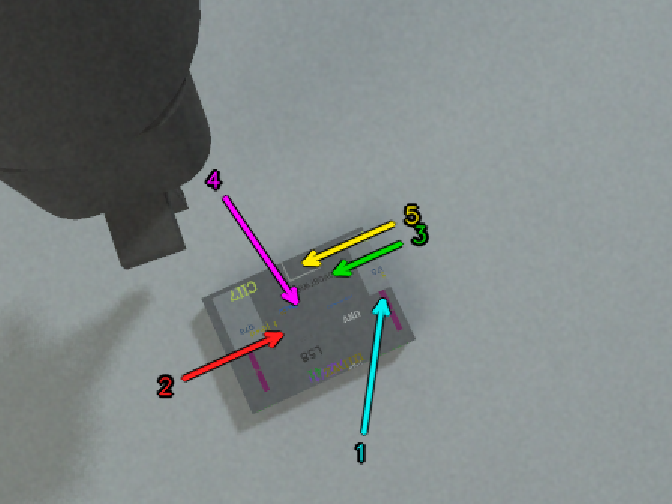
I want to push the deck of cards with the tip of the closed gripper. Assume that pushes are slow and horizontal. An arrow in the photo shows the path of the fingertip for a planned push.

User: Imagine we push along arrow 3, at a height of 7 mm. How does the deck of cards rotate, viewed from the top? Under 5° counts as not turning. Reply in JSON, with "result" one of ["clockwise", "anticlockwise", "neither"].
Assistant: {"result": "anticlockwise"}
